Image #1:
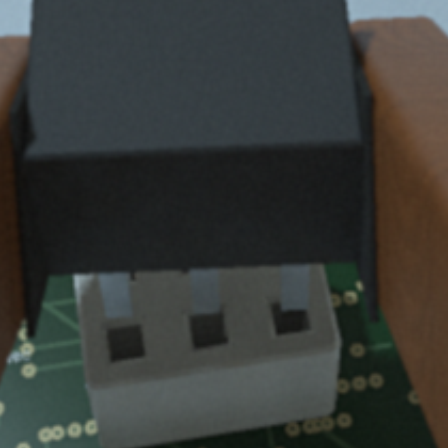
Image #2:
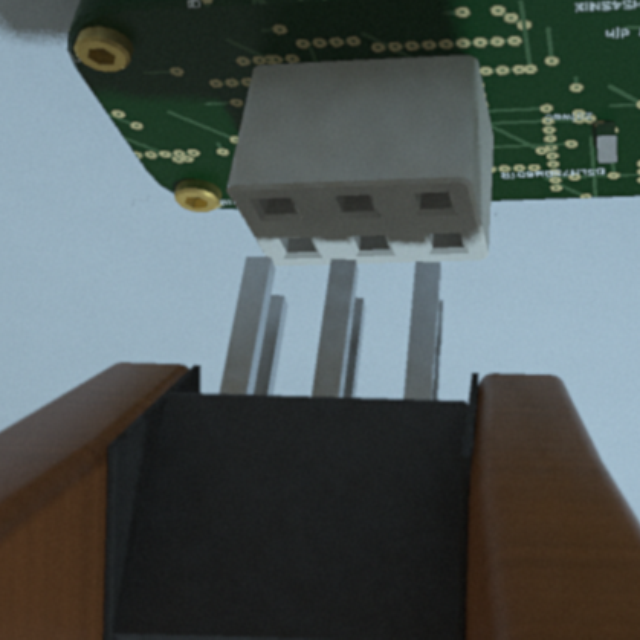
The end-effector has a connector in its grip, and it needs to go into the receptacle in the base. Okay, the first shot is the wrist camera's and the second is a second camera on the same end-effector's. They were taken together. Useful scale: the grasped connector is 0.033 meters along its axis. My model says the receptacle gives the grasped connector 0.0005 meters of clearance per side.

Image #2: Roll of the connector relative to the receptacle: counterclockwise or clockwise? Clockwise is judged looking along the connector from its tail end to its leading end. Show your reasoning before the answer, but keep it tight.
Across its leading end, its midline runs from [255, 281] to [442, 287]
Matched to the receptacle, that would run from [258, 286] to [441, 281]
So it's rolled about 7° clockwise
Answer: clockwise
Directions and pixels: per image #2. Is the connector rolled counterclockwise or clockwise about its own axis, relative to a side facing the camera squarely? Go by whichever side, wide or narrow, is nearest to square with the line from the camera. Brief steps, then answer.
Across its leading end, its midline runs from [255, 281] to [442, 287]
Square to the camera, that would run from [254, 274] to [441, 293]
So it's rolled about 9° counterclockwise
Answer: counterclockwise
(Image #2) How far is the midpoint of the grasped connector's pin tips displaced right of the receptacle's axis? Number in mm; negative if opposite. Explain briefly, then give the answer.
Leading end at [349, 284], receptacle at [363, 227]
Gap along the axis ≈ 6.8 mm
Pushed straight in, it lands at [356, 224]
Its miss has a component of 6.4 px left
Scale that way ≈ 9.81 px/mm
Offset = 6.4 / 9.81 = 0.7 mm
Answer: -0.7
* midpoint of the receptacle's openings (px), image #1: [201, 289]
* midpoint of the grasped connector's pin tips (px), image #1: [205, 261]
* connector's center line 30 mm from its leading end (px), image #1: [191, 78]
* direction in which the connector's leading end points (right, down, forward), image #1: [0.04, 0.66, 0.75]
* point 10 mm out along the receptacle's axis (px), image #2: [351, 317]
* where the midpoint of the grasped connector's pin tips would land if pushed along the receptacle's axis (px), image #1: [207, 295]
